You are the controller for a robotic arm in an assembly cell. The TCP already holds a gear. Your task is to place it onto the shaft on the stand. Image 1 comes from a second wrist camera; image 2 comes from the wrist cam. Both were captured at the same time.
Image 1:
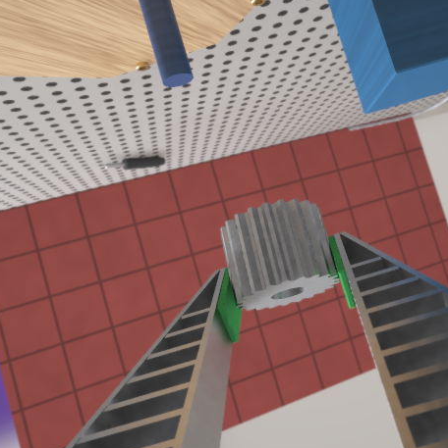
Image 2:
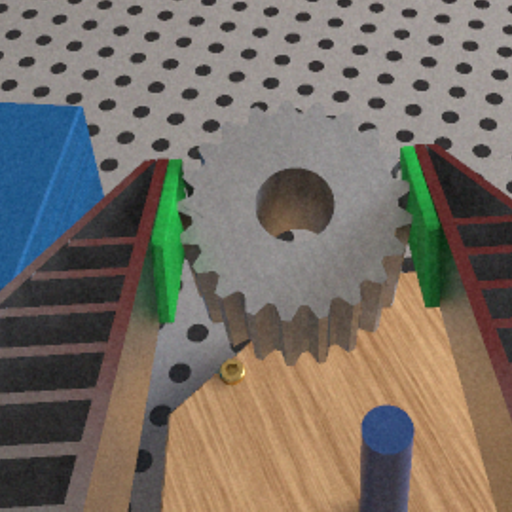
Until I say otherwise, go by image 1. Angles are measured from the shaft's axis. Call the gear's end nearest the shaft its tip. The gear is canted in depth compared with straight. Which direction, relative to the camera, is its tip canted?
Away from the camera
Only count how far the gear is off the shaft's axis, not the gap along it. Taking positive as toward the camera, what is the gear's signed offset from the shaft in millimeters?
+2 mm
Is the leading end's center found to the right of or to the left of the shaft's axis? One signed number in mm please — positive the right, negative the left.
14
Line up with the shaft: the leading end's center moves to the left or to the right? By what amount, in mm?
Left, 14 mm
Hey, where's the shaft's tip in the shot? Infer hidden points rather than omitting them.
(178, 80)
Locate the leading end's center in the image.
(270, 222)
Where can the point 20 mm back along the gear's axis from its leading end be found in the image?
(287, 288)
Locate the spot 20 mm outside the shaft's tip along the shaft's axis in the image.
(196, 143)
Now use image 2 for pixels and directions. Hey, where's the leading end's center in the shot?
(297, 261)
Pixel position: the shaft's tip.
(387, 429)
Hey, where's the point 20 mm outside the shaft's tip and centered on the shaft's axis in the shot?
(390, 366)
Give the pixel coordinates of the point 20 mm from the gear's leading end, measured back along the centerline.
(295, 208)
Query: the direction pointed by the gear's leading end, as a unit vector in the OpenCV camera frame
[0.01, 0.51, 0.86]
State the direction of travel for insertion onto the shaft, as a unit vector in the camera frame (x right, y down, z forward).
[0.02, 0.75, 0.66]
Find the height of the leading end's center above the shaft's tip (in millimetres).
49 mm
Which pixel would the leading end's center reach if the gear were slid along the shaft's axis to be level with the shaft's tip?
(306, 434)
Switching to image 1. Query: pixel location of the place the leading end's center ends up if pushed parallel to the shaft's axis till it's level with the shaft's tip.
(222, 65)
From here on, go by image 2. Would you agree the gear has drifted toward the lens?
Yes
